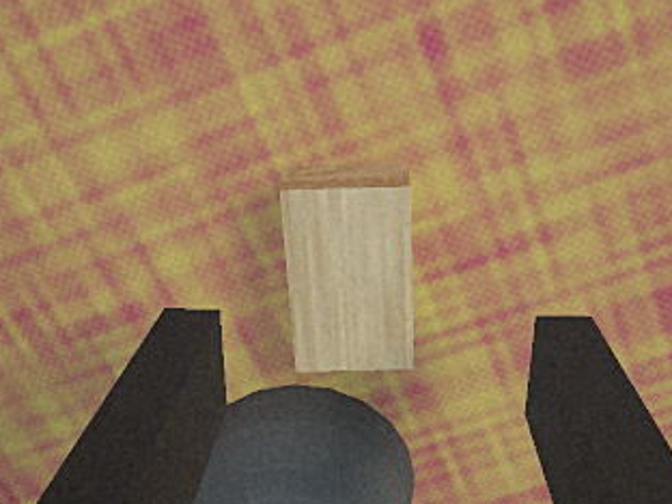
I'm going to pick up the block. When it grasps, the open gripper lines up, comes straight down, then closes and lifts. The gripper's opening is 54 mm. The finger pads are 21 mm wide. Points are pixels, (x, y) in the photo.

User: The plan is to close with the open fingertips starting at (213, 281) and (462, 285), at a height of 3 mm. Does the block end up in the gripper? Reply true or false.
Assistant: true
